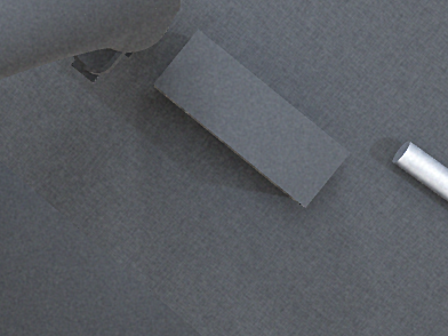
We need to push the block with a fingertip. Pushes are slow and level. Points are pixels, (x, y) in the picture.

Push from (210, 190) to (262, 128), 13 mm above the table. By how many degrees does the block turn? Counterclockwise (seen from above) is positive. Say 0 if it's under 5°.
25
